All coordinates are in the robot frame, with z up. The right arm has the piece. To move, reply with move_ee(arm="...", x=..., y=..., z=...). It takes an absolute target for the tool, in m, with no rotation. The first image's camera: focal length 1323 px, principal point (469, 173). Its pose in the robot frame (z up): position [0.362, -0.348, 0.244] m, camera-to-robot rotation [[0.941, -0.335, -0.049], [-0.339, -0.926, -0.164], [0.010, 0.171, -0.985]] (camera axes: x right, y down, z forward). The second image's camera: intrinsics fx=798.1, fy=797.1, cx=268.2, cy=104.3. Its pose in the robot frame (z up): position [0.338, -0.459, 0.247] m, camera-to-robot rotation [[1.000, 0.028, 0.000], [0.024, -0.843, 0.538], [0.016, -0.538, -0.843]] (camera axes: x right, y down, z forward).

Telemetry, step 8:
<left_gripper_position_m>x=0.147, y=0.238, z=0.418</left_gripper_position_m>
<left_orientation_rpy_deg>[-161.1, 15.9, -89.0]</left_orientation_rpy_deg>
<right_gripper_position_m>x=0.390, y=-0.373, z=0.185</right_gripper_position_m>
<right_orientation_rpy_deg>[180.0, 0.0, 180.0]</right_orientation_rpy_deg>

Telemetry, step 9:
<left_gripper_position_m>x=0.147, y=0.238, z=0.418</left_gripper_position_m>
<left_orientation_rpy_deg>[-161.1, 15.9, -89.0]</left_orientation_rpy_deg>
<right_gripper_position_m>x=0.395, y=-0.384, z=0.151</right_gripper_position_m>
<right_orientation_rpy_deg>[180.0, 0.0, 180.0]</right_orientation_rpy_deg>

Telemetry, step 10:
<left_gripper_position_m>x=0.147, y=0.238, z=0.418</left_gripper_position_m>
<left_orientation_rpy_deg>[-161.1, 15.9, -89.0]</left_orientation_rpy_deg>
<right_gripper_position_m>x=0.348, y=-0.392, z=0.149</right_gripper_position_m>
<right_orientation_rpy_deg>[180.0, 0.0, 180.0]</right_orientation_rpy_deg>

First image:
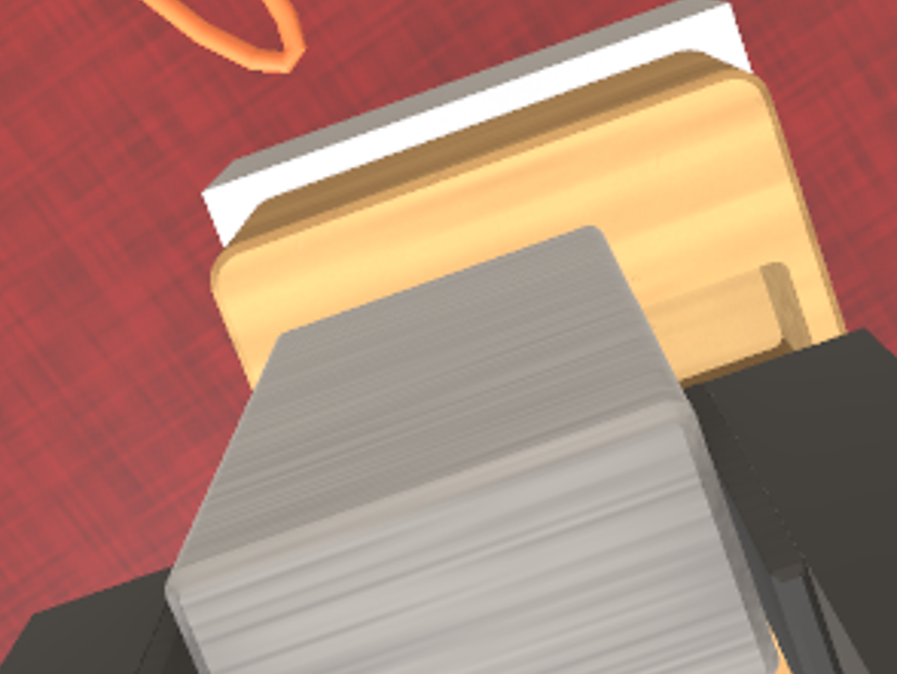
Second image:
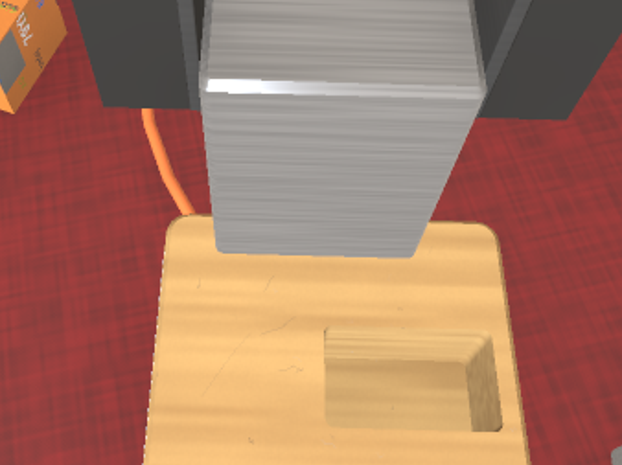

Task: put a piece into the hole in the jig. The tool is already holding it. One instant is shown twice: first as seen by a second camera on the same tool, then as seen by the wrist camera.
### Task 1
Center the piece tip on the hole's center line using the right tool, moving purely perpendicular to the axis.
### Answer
move_ee(arm="right", x=0.371, y=-0.415, z=0.149)
